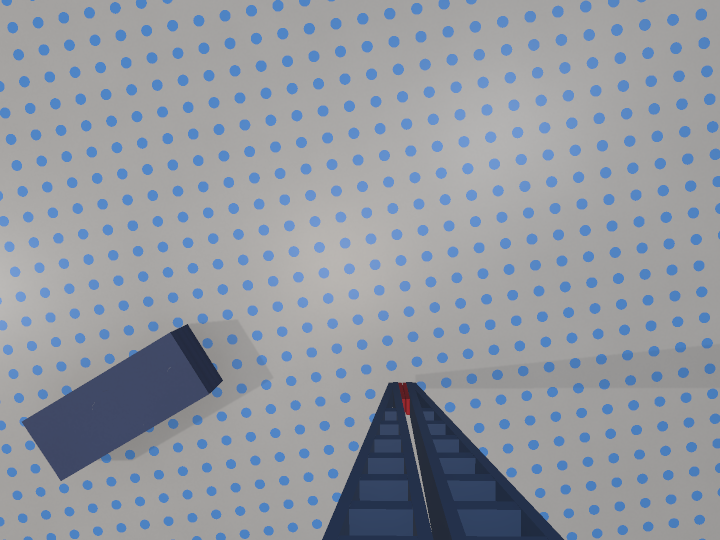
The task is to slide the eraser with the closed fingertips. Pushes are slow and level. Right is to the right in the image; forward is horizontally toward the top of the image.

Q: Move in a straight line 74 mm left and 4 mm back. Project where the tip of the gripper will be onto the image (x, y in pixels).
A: (188, 398)

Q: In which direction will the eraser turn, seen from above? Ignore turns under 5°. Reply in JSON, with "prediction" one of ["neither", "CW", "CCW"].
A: {"prediction": "CCW"}
